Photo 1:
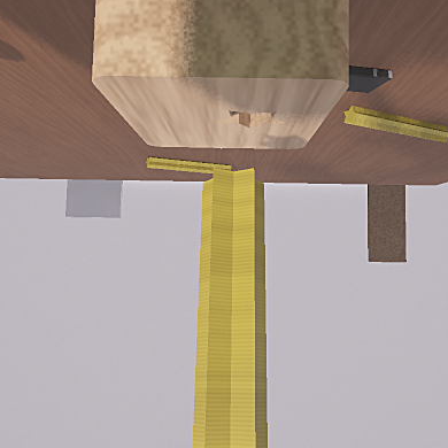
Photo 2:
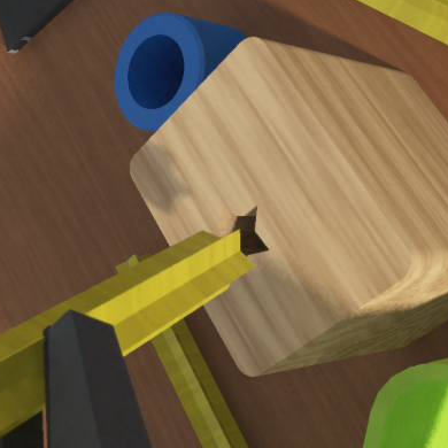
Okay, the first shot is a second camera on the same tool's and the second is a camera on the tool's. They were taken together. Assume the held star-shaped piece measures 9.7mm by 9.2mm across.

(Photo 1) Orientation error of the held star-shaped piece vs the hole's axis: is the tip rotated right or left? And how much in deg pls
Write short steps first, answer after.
Tip at (233, 179)
30 mm back along its center line: (230, 388)
If it were straight, that would be at (229, 379)
The difference has a component of 2.3 px right
At about 7.14 px/mm, that's 2.3 / 7.14 = 0.3 mm
Its rear end leans asin(0.3 / 30) = 1° that way, so its tip points left
Final answer: left, 1°
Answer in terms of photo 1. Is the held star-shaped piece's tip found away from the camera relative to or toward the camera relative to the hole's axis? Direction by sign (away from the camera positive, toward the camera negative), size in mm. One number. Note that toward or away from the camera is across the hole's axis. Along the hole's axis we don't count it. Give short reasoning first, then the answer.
Photo 1: tip at (233, 179), hole at (251, 119)
Photo 2: tip at (224, 256), hole at (237, 237)
Let g be the gap along the axis, d the offset away from photo 1's camera, and s the offset to the right in photo 1
s ≈ -2.7 mm
In photo 1 it looks 9.2 mm out along the axis: 0.97 g + 0.25 d = 9.2
In photo 2 it looks 2.7 mm across the axis (down is positive): -0.81 d + 0.58 s = 2.7
Solving: g = 10.8 mm, d = -5.3 mm
Final answer: -5.3
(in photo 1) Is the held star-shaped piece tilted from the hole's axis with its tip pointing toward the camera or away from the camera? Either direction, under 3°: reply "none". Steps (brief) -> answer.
If it were straight, the held star-shaped piece would be seen about 83° from end-on
It's seen about 66° from end-on
Its rear end leans 83 - 66 = 17° toward the camera, so its tip points away from the camera
Final answer: away
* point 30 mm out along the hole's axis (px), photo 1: (248, 301)
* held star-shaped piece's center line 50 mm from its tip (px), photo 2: (17, 377)
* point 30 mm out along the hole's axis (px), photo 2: (109, 240)
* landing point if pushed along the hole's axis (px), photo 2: (265, 254)
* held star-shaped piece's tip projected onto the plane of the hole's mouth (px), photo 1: (234, 110)
